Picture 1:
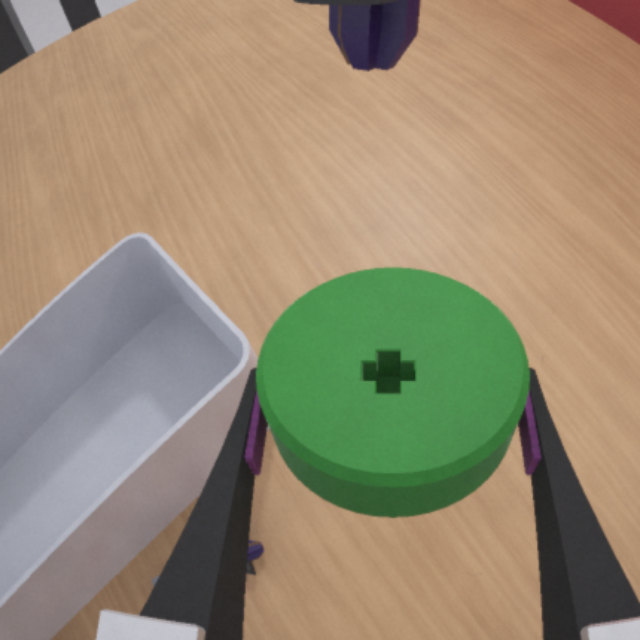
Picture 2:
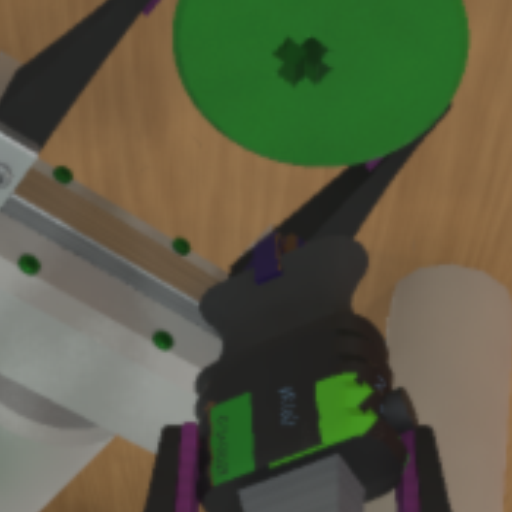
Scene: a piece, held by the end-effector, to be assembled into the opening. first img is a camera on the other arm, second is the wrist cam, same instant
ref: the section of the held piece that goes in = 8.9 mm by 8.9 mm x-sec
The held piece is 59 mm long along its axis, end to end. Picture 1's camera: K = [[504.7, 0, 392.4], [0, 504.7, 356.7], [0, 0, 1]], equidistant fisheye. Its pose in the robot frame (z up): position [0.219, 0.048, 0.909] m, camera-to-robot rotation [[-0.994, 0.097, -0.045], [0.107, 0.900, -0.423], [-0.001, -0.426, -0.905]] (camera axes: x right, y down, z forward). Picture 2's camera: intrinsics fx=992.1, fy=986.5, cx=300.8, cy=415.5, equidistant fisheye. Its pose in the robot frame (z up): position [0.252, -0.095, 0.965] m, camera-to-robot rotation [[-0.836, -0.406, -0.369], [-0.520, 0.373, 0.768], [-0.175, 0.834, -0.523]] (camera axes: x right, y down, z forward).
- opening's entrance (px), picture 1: (388, 370)
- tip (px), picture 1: (370, 65)
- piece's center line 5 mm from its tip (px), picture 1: (373, 23)
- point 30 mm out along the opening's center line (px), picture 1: (386, 241)
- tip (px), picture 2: (279, 246)
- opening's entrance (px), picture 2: (302, 61)
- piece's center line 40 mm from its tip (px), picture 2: (300, 476)
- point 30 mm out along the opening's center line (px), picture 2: (296, 148)
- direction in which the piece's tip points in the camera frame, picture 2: [-0.07, -0.72, 0.69]
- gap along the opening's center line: 55.8 mm
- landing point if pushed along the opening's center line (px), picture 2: (293, 58)
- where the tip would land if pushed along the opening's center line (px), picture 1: (379, 372)
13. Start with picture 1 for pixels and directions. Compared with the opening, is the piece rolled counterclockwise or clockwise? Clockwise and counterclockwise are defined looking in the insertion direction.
clockwise
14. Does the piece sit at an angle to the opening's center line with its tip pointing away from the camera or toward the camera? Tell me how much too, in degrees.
toward, 4°
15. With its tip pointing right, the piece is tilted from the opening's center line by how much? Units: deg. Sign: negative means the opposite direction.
-4
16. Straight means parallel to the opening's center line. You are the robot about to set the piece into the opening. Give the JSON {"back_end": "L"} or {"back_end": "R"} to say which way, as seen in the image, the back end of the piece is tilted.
{"back_end": "R"}
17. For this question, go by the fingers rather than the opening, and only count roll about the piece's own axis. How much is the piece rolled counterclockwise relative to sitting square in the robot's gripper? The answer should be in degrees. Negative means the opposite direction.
27
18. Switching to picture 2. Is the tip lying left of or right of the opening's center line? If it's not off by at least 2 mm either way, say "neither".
neither
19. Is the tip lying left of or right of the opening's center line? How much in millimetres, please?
left, 1.6 mm
